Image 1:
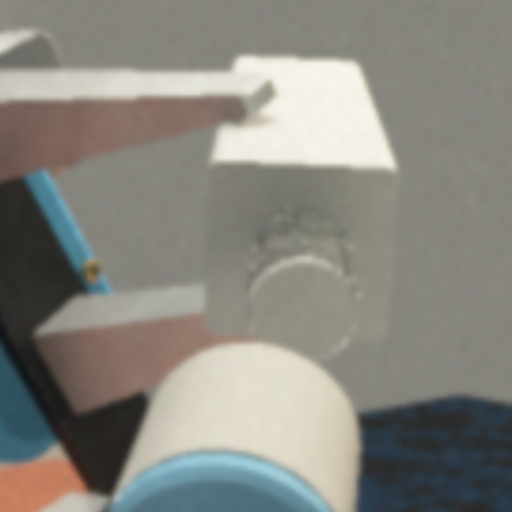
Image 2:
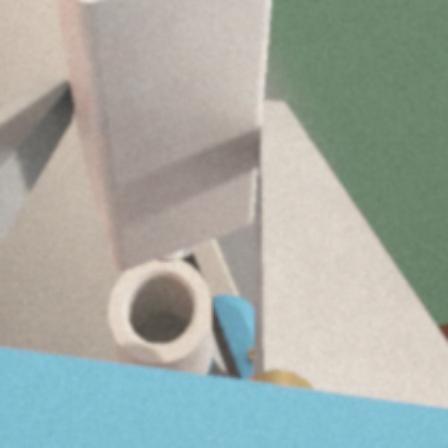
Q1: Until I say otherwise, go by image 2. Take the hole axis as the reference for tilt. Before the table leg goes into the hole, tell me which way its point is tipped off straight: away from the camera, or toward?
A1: Away

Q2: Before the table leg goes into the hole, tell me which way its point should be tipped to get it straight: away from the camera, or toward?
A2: Toward

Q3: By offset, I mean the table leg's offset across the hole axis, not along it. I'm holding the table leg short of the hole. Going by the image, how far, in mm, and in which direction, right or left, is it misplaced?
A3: 3 mm, right

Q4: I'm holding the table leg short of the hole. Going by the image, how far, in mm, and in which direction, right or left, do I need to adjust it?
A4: 3 mm, left

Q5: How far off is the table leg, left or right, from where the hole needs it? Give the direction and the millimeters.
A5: 3 mm right

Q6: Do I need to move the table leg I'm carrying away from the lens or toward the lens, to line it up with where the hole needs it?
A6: I need to move it toward the lens.

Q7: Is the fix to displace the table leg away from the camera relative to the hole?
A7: No
